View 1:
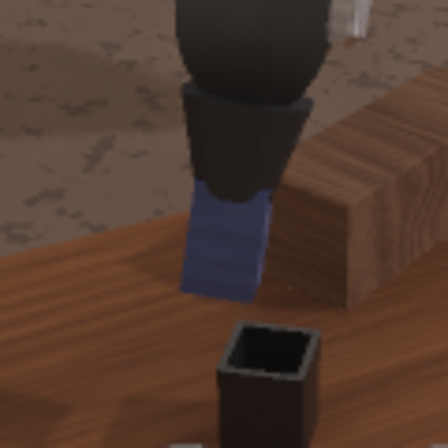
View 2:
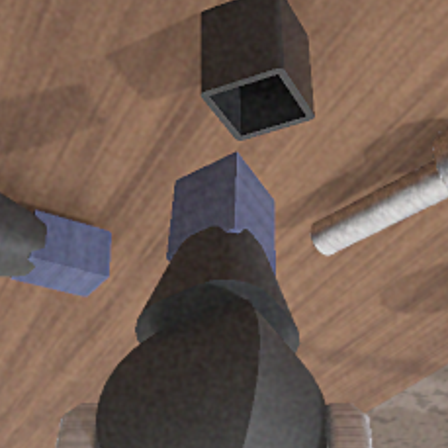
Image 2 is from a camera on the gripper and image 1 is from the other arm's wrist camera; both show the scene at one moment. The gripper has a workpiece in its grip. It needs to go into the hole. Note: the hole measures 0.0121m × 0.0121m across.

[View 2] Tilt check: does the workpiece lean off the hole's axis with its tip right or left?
right
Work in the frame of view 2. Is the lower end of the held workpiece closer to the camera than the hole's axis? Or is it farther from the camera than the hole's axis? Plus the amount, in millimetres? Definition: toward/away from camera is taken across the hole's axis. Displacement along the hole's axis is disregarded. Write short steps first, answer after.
View 2: tip at [225, 188], hole at [258, 106]
View 1: tip at [221, 288], hole at [269, 349]
Let g be the gap along the axis, d the offset away from view 2's camera, and s the offset to the right in view 2
s ≈ -5.9 mm
In view 2 it looks 12.9 mm out along the axis: 0.79 g + 0.62 d + 0.02 s = 12.9
In view 1 it looks 10.0 mm out along the axis: 0.81 g - 0.46 d - 0.36 s = 10.0
Solving: g = 12.6 mm, d = 5.0 mm
Answer: 5.0 mm farther
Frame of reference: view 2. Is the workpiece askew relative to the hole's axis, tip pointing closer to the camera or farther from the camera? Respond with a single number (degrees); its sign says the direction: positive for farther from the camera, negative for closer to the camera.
+17
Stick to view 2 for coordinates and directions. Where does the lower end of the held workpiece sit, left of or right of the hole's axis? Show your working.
Tip at [225, 188], hole at [258, 106]
Gap along the axis ≈ 12.6 mm
Pushed straight in, it lands at [224, 126]
Its miss has a component of 35.3 px left
Scale that way ≈ 6.01 px/mm
Offset = 35.3 / 6.01 = 5.9 mm
Answer: left
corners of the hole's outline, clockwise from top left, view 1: [243, 325], [312, 333], [297, 375], [224, 366]
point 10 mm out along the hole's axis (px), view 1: [269, 299]
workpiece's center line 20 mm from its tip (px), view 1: [238, 168]
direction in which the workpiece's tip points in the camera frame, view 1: [-0.16, 0.96, 0.22]
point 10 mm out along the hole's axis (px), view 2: [261, 156]
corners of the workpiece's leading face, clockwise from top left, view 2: [177, 179], [236, 151], [272, 197], [215, 223]
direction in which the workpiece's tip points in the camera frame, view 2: [0.00, -0.68, 0.74]
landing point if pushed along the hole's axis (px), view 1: [222, 352]
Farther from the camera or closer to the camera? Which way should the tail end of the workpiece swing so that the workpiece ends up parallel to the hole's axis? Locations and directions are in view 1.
closer
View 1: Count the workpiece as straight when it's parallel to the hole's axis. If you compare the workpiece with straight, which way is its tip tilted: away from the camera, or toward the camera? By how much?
Toward the camera, 15 degrees
